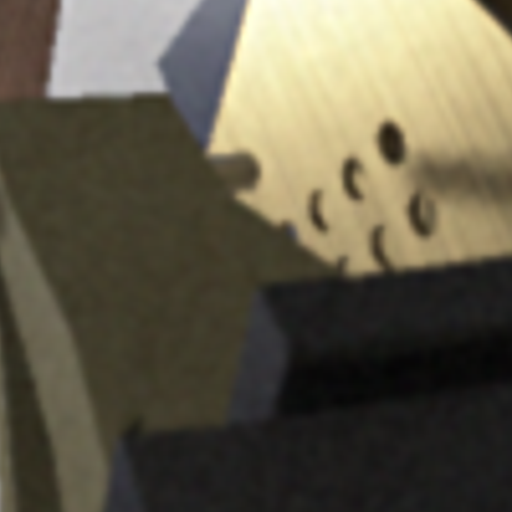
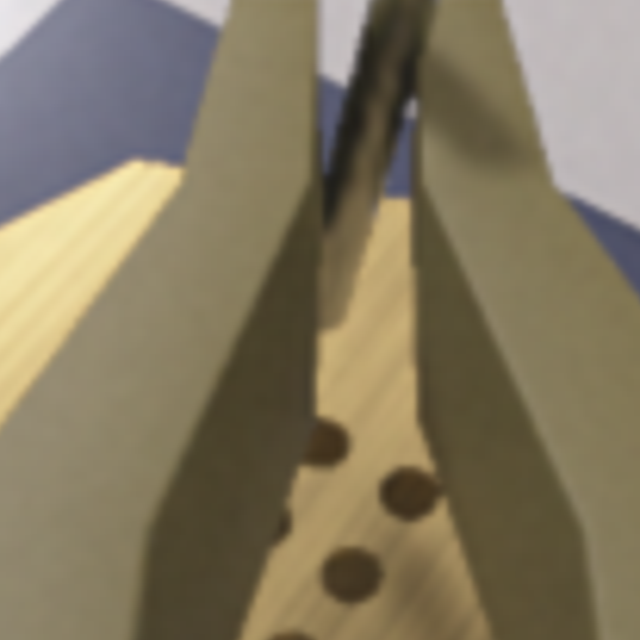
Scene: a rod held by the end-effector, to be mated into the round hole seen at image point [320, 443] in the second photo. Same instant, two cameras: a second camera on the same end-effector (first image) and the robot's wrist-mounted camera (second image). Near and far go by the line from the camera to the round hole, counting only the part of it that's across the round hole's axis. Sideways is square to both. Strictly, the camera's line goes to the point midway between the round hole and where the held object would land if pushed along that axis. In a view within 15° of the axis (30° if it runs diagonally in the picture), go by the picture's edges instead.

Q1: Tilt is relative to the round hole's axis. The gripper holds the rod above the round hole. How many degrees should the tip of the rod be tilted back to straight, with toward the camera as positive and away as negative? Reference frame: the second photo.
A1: +4°

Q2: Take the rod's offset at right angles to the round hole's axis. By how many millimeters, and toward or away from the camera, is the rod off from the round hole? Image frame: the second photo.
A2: 6 mm away from the camera.

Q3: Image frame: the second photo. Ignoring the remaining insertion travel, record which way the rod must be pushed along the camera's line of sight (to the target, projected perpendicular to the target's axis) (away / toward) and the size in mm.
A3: Toward, 6 mm

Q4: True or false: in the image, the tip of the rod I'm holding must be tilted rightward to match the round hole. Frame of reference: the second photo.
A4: True
